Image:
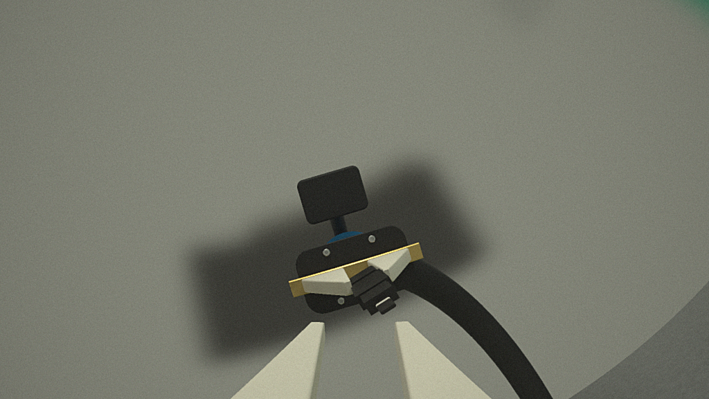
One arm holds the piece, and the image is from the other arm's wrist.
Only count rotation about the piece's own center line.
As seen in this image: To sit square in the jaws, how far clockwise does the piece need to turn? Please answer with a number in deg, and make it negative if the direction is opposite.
15
